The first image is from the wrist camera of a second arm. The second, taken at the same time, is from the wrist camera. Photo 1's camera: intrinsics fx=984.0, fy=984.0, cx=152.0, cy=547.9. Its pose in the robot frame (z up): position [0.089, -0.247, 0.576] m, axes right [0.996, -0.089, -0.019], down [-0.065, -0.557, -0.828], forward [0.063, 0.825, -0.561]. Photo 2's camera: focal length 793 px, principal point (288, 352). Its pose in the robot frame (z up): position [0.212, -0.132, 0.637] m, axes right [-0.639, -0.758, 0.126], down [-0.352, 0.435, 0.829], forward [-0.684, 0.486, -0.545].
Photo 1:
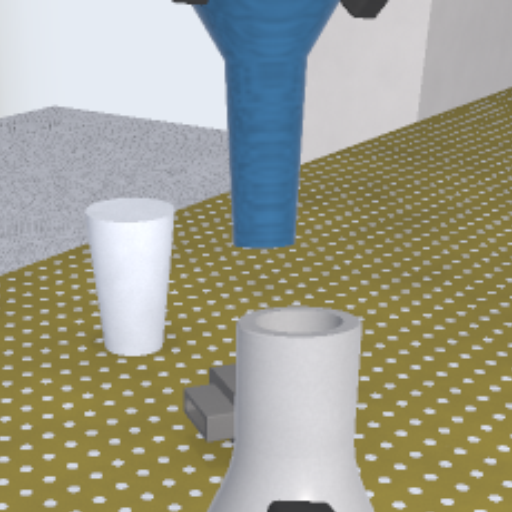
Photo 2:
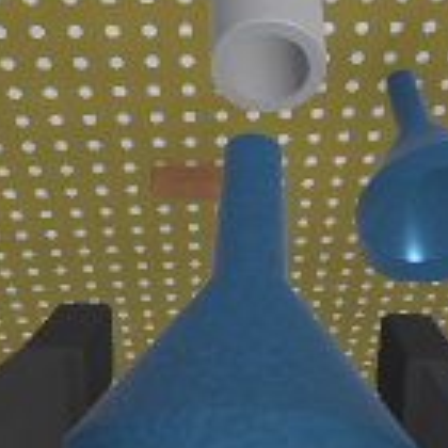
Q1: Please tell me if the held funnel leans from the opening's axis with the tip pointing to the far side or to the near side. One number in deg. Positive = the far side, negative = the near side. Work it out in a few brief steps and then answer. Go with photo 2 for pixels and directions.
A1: If it were straight, the held funnel would be seen about 47° from end-on
It's seen about 49° from end-on
Its rear end leans 49 - 47 = 2° to the far side, so its tip points to the near side
Answer: -2

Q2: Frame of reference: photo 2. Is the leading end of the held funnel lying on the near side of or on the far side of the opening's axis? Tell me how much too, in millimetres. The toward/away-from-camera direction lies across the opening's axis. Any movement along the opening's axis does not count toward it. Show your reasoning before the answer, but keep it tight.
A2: Photo 2: tip at (253, 153), opening at (268, 70)
Photo 1: tip at (264, 243), opening at (298, 320)
Let g be the gap along the axis, d the offset away from photo 2's camera, and s the offset to the right in photo 2
s ≈ -3.3 mm
In photo 2 it looks 15.2 mm out along the axis: 0.66 g + 0.75 d + 0.01 s = 15.2
In photo 1 it looks 13.7 mm out along the axis: 0.97 g + 0.11 d - 0.22 s = 13.7
Solving: g = 12.3 mm, d = 9.5 mm
Answer: 9.5 mm to the far side

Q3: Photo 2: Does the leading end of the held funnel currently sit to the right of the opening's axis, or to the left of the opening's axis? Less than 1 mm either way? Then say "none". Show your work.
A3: Tip at (253, 153), opening at (268, 70)
Gap along the axis ≈ 12.3 mm
Pushed straight in, it lands at (252, 107)
Its miss has a component of 16.8 px left
Scale that way ≈ 5.1 px/mm
Offset = 16.8 / 5.1 = 3.3 mm
Answer: Left

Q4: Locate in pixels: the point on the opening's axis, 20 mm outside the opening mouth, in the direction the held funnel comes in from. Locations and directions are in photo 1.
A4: (303, 205)

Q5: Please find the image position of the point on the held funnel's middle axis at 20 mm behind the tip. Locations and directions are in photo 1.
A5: (265, 125)

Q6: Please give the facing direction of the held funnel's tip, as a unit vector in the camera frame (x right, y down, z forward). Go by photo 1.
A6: [0.04, 0.91, 0.41]

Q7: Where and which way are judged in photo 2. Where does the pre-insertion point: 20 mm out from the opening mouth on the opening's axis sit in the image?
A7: (270, 148)

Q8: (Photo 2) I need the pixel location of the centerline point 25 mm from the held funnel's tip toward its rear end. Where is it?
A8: (249, 262)

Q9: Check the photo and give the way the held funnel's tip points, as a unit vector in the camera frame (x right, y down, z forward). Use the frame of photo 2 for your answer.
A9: [0.01, -0.89, 0.45]

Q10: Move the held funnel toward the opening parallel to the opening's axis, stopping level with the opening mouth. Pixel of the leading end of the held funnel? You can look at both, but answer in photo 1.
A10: (262, 310)
